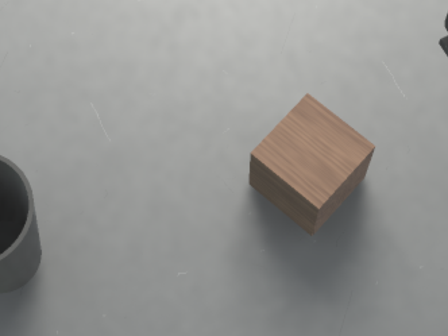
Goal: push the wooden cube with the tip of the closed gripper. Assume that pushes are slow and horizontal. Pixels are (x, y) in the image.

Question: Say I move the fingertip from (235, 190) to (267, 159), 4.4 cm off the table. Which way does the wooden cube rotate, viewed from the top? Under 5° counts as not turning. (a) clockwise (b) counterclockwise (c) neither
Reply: a
